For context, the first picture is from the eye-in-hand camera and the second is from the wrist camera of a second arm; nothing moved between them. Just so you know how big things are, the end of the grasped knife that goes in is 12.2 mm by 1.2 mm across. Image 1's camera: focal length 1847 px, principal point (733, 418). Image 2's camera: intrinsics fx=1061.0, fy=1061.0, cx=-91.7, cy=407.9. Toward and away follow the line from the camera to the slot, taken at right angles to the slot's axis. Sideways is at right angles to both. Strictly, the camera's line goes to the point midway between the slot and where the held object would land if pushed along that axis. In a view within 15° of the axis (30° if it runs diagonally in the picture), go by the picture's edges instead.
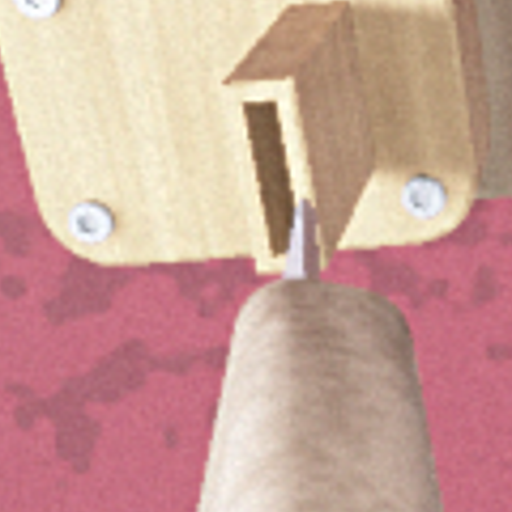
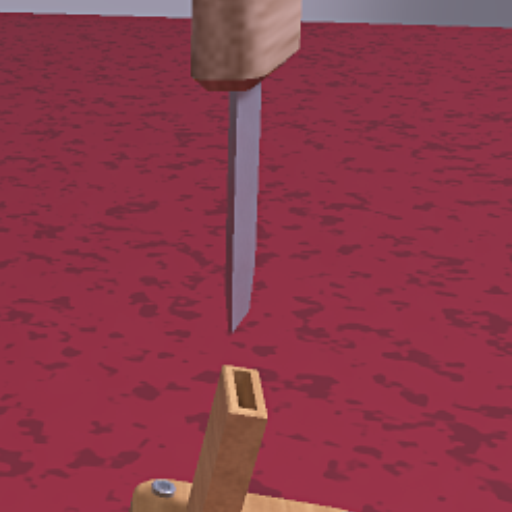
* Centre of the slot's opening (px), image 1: (274, 179)
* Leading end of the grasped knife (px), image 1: (292, 249)
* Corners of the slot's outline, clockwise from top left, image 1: (241, 102), (276, 99), (305, 254), (271, 257)
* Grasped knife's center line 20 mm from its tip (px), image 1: (294, 338)
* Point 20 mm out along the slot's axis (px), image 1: (221, 262)
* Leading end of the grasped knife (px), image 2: (238, 321)
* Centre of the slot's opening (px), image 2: (244, 389)
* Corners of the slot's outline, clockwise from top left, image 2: (232, 369), (250, 371), (257, 410), (238, 407)
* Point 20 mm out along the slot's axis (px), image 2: (274, 276)
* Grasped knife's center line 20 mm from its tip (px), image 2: (242, 202)
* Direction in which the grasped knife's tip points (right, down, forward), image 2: [0.12, 0.88, 0.46]
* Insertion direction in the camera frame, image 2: [-0.08, 0.87, 0.49]
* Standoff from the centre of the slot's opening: 11 mm
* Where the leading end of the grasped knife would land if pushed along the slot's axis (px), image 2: (224, 378)
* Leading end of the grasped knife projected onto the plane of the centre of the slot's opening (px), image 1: (315, 207)

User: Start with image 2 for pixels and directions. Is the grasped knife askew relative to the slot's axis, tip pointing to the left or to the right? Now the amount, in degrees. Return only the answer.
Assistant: 11° right

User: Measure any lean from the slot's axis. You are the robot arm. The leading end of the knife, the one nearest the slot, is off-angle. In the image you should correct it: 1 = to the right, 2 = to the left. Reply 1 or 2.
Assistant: 2

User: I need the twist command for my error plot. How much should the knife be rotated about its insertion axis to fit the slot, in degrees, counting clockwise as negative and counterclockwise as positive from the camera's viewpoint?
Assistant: 21°

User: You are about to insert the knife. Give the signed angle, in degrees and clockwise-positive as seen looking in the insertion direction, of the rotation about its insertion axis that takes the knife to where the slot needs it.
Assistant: -21°

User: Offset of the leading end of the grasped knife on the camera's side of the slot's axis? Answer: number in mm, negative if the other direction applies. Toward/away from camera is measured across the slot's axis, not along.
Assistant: -2

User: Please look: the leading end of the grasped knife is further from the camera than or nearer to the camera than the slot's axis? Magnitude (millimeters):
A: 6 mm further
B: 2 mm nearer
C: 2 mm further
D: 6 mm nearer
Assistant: C

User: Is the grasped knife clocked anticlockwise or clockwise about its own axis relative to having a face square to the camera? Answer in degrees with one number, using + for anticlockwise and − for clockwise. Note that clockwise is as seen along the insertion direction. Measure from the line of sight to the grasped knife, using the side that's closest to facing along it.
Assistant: -16

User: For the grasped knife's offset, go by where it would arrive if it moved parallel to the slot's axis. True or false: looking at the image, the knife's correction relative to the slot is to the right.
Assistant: True

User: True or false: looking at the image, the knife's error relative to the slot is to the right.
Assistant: False
